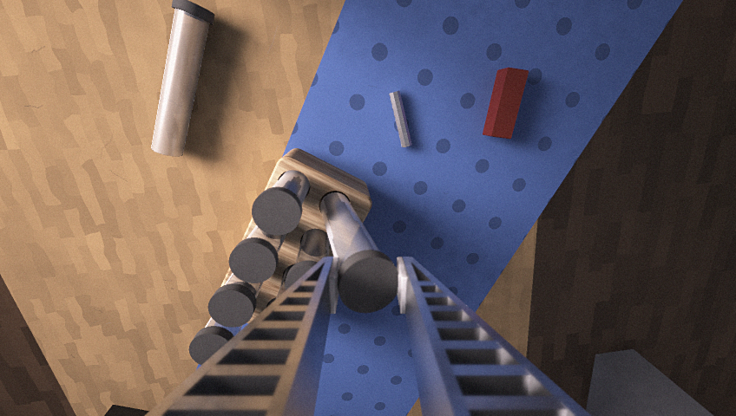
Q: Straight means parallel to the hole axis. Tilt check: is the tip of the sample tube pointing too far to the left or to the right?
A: left

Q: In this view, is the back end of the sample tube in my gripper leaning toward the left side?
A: No
